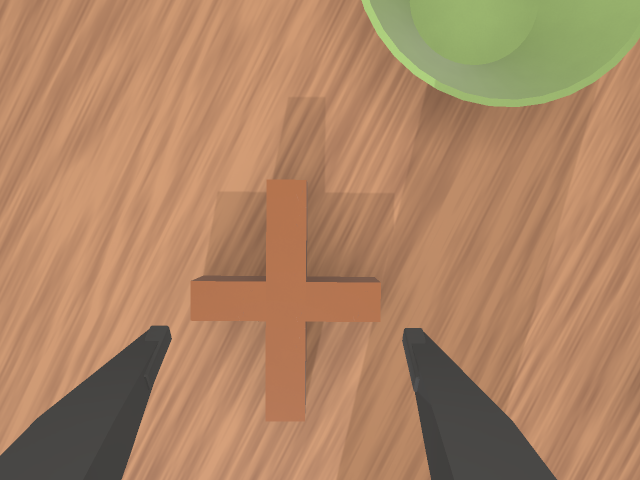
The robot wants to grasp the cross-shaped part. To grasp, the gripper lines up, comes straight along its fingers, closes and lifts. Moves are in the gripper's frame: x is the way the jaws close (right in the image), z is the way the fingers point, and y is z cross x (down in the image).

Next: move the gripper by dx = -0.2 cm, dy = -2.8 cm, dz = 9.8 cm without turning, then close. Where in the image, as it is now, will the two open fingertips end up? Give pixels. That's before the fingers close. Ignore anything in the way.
[213, 156] and [372, 158]

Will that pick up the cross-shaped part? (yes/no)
no

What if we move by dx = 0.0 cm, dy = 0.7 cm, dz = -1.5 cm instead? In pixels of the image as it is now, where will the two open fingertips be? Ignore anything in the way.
[161, 380] and [407, 382]

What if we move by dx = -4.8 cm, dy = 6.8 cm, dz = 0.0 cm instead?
[88, 445] and [276, 446]
